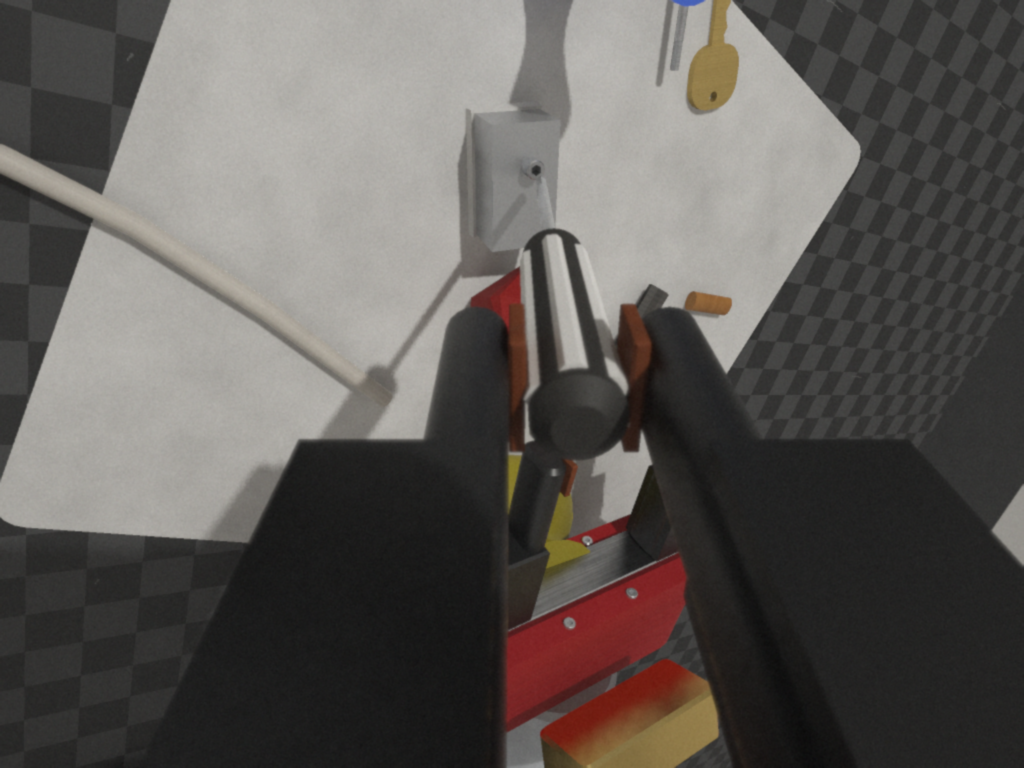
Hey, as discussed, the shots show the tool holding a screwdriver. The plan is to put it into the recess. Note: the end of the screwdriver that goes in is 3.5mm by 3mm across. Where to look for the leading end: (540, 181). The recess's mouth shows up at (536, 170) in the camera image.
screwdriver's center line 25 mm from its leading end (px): (543, 201)
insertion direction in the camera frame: [-0.35, -0.51, 0.78]
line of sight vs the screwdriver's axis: 13°
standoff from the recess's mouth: 4 mm
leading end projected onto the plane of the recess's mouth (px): (535, 177)
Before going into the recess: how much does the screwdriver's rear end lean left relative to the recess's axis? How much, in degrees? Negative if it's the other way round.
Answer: 21
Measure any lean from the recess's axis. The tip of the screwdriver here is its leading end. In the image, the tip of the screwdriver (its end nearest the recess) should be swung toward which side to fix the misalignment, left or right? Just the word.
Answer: left
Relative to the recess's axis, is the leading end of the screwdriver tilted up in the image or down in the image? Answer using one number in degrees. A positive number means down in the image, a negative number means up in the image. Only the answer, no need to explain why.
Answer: 4
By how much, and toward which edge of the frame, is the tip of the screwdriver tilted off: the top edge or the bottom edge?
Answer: 4° toward the bottom edge
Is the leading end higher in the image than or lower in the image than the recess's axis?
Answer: lower
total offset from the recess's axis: 2 mm
